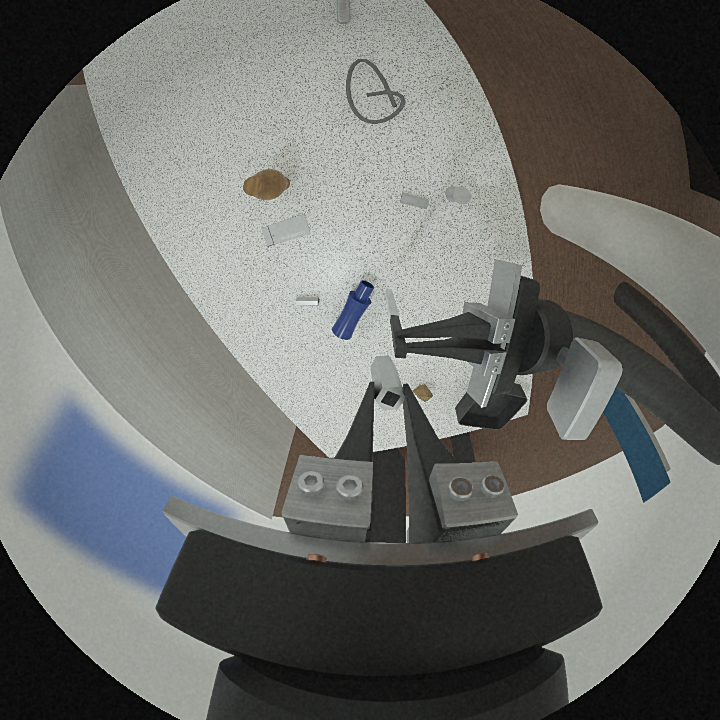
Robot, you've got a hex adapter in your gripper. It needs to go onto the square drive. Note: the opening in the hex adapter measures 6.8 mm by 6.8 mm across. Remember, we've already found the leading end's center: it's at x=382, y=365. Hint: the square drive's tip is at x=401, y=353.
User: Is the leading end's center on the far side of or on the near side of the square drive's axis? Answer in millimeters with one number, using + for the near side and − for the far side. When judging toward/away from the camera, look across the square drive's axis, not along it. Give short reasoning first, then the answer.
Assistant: Leading end at x=382, y=365, square drive at x=401, y=353
Gap along the axis ≈ 1.5 mm
Pushed straight on, it lands at x=382, y=364
Its miss has a component of 9.1 px to the far side
Scale that way ≈ 1.63 px/mm
Offset = 9.1 / 1.63 = 5.6 mm
Answer: -5.6

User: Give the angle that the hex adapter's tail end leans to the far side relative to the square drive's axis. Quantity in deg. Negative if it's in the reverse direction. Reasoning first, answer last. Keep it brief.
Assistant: If it were straight, the hex adapter would be seen about 28° from end-on
It's seen about 28° from end-on
Its tail end leans 28 - 28 = 0°
Answer: 0

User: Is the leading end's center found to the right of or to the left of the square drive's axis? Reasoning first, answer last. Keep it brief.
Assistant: Leading end at x=382, y=365, square drive at x=401, y=353
Gap along the axis ≈ 1.5 mm
Pushed straight on, it lands at x=382, y=364
Its miss has a component of 19.6 px left
Scale that way ≈ 1.81 px/mm
Offset = 19.6 / 1.81 = 10.8 mm
Answer: left

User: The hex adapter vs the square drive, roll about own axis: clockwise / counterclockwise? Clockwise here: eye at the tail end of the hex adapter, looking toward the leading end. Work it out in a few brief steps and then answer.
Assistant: Across its leading end, its midline runs from x=373, y=361 to x=391, y=369
Matched to the square drive, that would run from x=371, y=365 to x=393, y=365
So it's rolled about 25° clockwise
Answer: clockwise

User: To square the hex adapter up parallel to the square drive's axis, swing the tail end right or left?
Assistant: left

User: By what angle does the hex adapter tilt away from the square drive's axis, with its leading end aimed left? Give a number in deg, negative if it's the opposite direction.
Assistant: 6

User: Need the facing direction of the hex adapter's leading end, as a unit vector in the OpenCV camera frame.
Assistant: [-0.03, -0.43, 0.90]

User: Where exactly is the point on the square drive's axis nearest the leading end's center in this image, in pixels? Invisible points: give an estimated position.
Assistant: x=401, y=354
